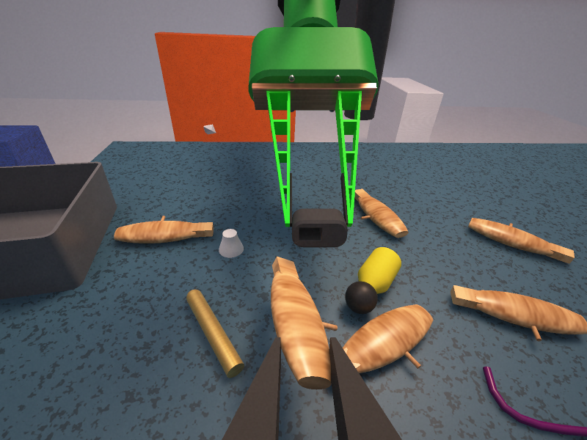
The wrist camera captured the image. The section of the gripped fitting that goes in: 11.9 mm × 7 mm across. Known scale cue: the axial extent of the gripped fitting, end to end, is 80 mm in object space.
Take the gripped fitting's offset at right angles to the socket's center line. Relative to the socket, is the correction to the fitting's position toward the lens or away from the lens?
Toward the lens
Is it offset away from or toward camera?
Away
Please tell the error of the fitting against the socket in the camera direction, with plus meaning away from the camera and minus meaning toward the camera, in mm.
+19.6 mm
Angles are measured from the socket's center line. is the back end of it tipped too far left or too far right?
right
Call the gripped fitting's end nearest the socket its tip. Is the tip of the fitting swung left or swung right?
It's swung left.
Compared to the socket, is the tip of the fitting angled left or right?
Left.
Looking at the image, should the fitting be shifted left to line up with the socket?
No
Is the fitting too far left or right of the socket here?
left
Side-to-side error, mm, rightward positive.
-17.3 mm
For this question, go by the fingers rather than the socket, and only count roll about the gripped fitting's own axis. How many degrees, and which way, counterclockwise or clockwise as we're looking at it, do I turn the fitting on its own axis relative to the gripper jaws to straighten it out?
27 degrees counterclockwise
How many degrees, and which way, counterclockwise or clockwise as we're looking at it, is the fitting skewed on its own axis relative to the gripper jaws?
27 degrees clockwise
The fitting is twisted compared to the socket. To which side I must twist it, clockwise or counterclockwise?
Counterclockwise
